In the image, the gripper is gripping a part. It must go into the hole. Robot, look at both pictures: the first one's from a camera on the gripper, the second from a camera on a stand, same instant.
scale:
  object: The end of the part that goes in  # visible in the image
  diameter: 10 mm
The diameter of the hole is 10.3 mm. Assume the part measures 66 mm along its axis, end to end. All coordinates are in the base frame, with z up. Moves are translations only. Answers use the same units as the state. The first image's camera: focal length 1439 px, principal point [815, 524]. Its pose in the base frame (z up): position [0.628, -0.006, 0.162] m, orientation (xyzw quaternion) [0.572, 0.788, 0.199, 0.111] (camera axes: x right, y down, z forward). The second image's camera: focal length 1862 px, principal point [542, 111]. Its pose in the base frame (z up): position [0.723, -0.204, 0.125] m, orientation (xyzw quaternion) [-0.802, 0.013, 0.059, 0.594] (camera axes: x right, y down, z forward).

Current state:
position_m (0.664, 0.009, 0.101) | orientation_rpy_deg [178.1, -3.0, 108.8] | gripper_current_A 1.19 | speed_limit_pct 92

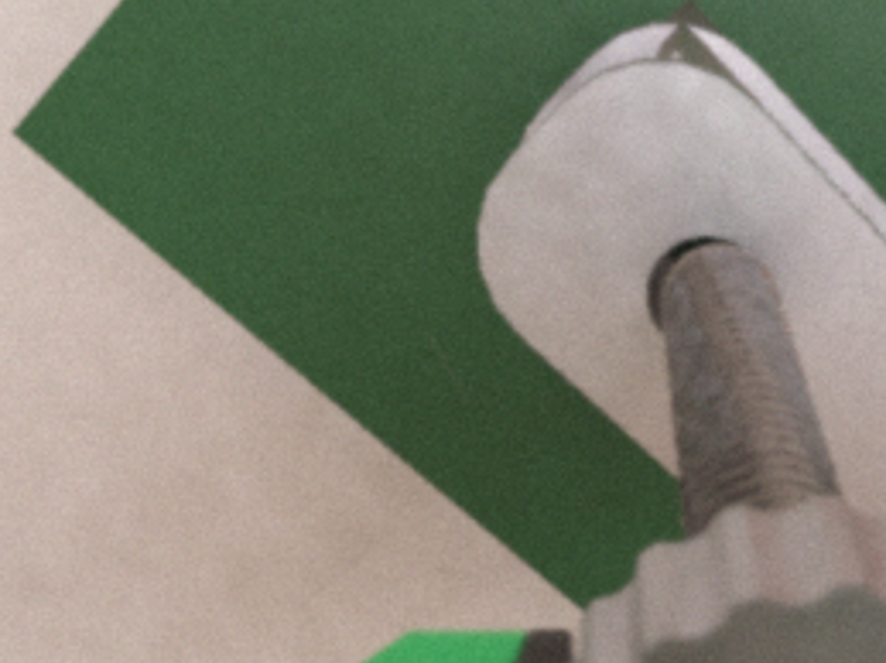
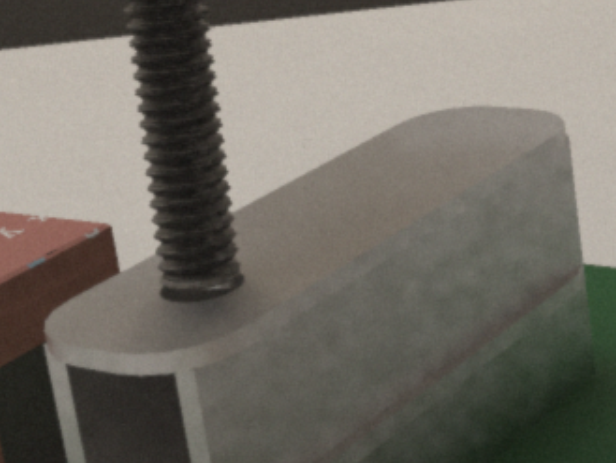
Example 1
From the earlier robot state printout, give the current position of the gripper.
(0.664, 0.009, 0.101)
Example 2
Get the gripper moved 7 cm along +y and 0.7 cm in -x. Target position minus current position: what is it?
(-0.007, 0.070, 0.000)
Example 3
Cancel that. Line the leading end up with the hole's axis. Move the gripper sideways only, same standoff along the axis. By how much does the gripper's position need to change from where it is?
(0.000, -0.001, 0.000)
